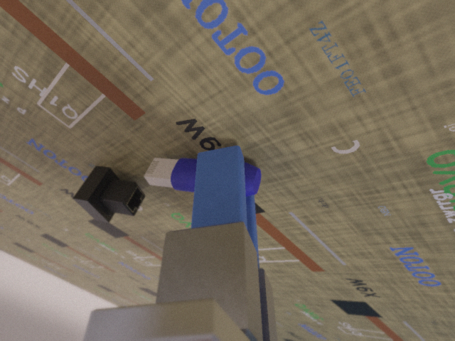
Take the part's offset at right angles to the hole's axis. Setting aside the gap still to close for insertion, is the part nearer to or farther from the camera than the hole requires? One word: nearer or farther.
nearer
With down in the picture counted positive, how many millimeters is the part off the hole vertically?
-15.6 mm
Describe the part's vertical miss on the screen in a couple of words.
Too far up
